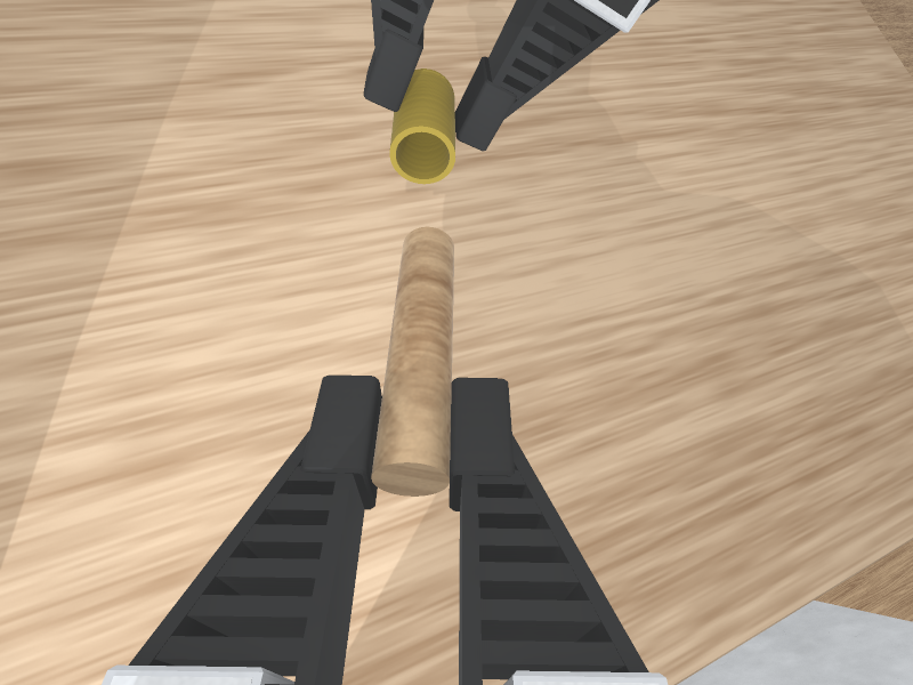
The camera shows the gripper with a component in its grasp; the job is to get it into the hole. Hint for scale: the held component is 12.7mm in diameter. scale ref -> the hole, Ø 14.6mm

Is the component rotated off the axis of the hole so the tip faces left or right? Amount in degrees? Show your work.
Tip at [428, 248]
50 mm back along its center line: [415, 424]
If it were straight, that would be at [422, 441]
The difference has a component of 8.7 px left
At about 5.49 px/mm, that's 8.7 / 5.49 = 1.6 mm
Its tail end leans asin(1.6 / 50) = 2° that way, so its tip points right
Answer: Right, 2°

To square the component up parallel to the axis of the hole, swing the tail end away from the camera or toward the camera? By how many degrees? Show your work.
Tip at [428, 248]
50 mm back along its center line: [415, 424]
If it were straight, that would be at [422, 441]
The difference has a component of 14.2 px toward the camera
At about 2.08 px/mm, that's 14.2 / 2.08 = 6.8 mm
Its tail end leans asin(6.8 / 50) = 8° that way, so its tip points away from the camera
Answer: Away, 8°

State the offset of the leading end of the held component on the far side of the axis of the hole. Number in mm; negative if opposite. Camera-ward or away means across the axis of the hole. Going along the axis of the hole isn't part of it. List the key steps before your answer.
Tip at [428, 248], hole at [422, 156]
Gap along the axis ≈ 28.6 mm
Pushed straight in, it lands at [431, 173]
Its miss has a component of 16.3 px away from the camera
Scale that way ≈ 3.12 px/mm
Offset = 16.3 / 3.12 = 5.2 mm
Answer: 5.2

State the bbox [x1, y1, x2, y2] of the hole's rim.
[395, 132, 449, 179]

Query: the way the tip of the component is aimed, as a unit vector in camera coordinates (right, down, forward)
[0.01, -0.76, 0.65]

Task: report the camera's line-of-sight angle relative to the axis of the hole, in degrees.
36°

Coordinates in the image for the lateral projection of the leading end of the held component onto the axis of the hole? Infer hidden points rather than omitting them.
[419, 232]

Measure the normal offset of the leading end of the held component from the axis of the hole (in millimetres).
5.8 mm
